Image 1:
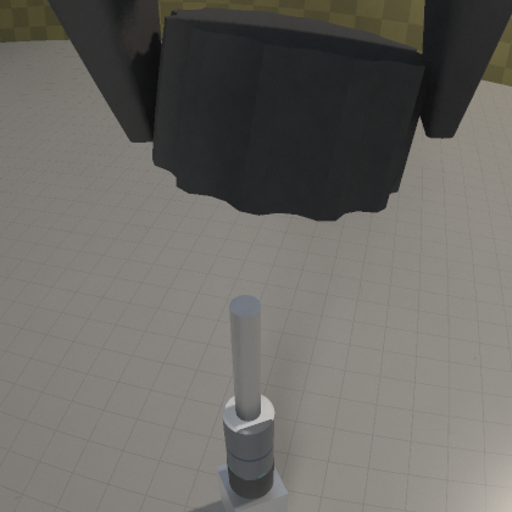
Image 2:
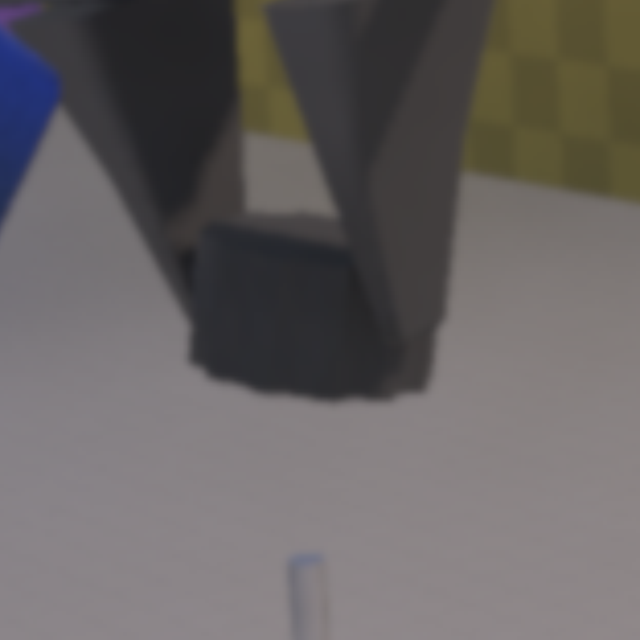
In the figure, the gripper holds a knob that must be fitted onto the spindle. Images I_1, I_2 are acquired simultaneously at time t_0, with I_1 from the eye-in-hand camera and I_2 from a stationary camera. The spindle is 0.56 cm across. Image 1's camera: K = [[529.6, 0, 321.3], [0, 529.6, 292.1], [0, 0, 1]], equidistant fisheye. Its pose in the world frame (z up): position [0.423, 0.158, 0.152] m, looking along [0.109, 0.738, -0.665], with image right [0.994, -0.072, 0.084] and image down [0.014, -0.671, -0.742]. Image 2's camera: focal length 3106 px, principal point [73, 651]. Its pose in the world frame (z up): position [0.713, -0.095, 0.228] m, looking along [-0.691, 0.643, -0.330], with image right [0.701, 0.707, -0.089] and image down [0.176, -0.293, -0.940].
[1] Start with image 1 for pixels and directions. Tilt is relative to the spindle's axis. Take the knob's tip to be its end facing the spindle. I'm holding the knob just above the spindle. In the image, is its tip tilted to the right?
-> No

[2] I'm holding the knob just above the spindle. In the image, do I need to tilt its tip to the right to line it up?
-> Yes

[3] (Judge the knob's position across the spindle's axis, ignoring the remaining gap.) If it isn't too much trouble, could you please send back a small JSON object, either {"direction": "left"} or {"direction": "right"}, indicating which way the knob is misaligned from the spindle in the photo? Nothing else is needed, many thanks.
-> {"direction": "right"}

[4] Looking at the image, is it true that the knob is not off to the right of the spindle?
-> No

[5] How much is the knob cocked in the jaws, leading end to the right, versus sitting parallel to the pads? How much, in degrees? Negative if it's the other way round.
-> -12

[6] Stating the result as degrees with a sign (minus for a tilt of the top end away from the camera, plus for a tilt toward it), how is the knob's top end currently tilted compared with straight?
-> -6°

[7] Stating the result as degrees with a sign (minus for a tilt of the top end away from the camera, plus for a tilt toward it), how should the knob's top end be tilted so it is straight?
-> +6°

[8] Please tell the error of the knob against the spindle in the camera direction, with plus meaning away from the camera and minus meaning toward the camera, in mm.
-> -1.7 mm

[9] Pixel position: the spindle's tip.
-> [245, 305]

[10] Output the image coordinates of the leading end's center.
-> [276, 161]

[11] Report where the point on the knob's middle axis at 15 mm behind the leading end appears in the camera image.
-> [295, 58]

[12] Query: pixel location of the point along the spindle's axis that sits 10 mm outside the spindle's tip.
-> [244, 261]

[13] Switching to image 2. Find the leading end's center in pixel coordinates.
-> [309, 369]

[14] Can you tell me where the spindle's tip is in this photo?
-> [305, 559]

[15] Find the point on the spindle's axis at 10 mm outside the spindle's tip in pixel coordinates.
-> [301, 494]

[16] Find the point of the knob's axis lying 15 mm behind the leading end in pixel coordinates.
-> [320, 266]

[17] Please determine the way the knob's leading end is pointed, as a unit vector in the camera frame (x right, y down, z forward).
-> [-0.08, 0.94, 0.34]

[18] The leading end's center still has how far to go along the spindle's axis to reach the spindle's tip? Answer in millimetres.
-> 29.6 mm

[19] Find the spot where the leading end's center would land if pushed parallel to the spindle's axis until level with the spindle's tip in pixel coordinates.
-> [322, 567]

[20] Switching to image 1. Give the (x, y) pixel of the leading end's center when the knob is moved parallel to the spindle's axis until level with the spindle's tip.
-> [271, 312]
